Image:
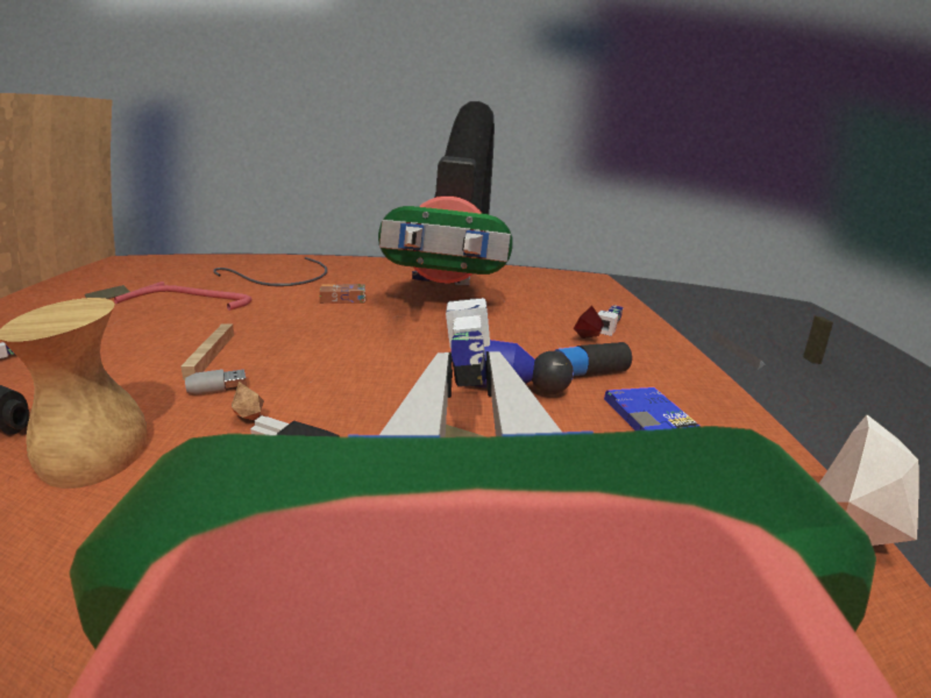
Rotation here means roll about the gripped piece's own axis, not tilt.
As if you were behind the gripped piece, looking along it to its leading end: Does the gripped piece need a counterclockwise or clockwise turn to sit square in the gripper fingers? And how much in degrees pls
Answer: 5 degrees clockwise
